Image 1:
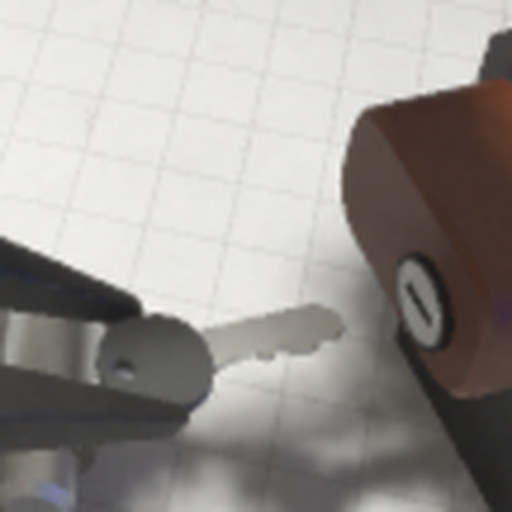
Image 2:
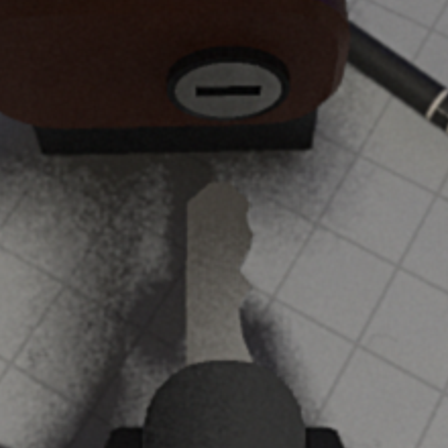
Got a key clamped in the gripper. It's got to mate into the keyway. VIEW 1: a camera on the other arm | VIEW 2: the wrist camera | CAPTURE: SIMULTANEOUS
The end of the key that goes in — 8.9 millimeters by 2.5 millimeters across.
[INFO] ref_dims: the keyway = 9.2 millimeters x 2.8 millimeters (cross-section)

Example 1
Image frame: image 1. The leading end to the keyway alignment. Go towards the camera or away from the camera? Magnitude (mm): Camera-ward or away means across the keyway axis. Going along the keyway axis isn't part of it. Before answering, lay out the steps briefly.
Image 1: leading end at [340, 322], keyway at [418, 303]
Image 2: leading end at [219, 186], keyway at [228, 90]
Let g be the gap along the axis, d the offset away from image 1's camera, and s the offset downward in image 1
s ≈ 0.0 mm
In image 1 it looks 13.7 mm out along the axis: 0.92 g + 0.4 d = 13.7
In image 2 it looks -1.6 mm across the axis (right is positive): -0.54 d + 0.84 s = -1.6
Solving: g = 13.6 mm, d = 3.0 mm
So: towards, 3.0 mm
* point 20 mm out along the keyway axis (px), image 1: [312, 329]
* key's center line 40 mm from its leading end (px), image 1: [123, 374]
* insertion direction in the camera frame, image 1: [0.96, -0.21, 0.16]
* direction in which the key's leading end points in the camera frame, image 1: [0.97, -0.20, 0.16]
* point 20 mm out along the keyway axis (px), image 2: [232, 221]
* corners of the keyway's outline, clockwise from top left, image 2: [195, 86], [261, 85], [260, 95], [195, 96]
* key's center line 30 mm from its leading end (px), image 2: [223, 408]
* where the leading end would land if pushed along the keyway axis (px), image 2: [217, 99]
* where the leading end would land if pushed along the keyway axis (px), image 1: [412, 304]
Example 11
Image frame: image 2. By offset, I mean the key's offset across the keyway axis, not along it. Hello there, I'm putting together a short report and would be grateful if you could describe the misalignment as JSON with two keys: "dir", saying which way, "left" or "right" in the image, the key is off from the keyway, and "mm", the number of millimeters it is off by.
{"dir": "left", "mm": 1.6}
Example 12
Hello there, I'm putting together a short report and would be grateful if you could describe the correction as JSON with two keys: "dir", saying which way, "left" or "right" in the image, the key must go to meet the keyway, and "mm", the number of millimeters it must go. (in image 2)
{"dir": "right", "mm": 1.6}
